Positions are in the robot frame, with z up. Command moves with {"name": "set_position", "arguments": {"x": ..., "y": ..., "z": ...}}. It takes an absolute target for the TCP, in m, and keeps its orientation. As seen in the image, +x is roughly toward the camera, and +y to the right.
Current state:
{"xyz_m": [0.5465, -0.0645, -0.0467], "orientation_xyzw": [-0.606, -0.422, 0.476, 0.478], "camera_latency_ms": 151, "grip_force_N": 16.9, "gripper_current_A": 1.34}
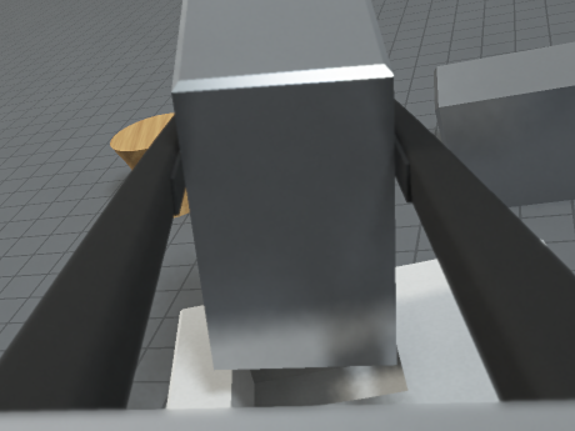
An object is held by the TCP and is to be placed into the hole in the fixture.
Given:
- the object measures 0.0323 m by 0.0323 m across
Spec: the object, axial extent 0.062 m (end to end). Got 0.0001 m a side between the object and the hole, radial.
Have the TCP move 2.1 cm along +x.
{"name": "set_position", "arguments": {"x": 0.5675, "y": -0.0645, "z": -0.0467}}
